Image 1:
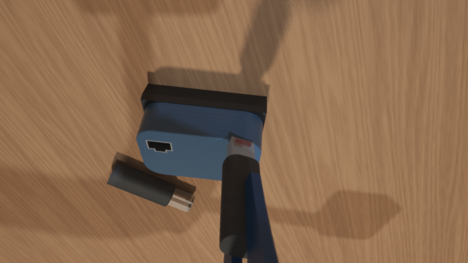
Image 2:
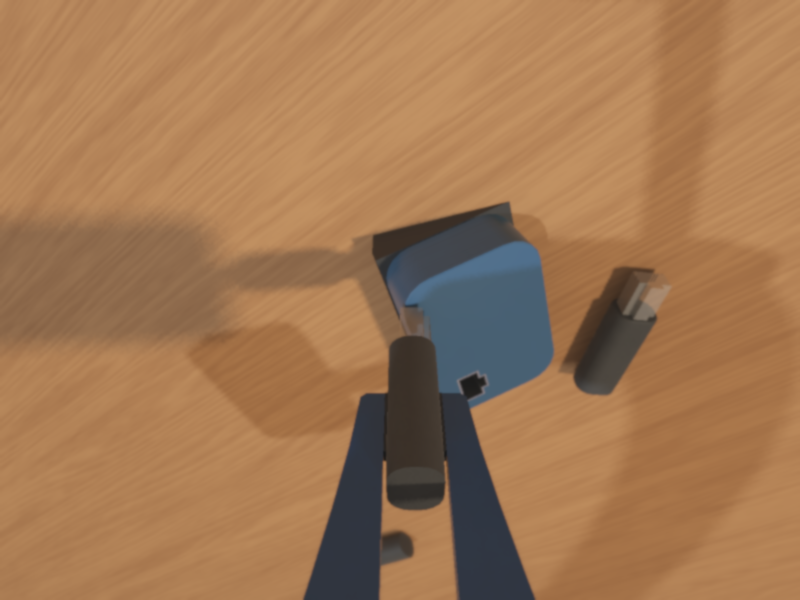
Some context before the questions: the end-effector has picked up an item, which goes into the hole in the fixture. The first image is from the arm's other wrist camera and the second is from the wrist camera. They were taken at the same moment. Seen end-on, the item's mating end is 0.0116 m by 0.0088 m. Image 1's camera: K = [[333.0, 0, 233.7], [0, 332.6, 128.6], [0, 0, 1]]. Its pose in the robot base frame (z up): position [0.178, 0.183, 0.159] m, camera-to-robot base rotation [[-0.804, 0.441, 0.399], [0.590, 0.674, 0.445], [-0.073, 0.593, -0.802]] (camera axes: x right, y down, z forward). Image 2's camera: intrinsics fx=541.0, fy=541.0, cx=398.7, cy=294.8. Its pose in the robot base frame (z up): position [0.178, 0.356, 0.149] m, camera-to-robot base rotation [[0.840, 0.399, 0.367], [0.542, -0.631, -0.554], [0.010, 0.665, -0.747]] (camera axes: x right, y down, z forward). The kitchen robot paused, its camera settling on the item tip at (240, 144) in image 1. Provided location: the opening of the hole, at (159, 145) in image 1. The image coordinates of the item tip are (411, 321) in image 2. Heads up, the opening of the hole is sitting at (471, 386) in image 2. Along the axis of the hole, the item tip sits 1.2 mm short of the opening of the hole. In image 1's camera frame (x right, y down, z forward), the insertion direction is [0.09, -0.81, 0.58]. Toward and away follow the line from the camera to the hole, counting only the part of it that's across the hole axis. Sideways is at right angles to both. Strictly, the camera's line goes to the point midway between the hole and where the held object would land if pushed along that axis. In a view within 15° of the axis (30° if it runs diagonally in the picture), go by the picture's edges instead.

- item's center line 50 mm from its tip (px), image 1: (242, 231)
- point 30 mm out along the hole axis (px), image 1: (145, 199)
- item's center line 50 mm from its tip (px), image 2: (414, 463)
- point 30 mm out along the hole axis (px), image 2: (510, 453)
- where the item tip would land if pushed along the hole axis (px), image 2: (409, 319)
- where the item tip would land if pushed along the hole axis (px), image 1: (240, 142)
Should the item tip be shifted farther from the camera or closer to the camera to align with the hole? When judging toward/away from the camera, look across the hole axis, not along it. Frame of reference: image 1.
farther
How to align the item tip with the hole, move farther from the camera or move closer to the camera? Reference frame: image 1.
farther
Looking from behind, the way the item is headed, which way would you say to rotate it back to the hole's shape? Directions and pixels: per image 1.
Counterclockwise.
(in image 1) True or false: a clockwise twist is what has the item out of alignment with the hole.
True
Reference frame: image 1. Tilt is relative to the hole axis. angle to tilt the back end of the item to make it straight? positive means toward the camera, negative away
-17.7°
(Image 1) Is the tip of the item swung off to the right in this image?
No.
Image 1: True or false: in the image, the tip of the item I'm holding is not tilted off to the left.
False
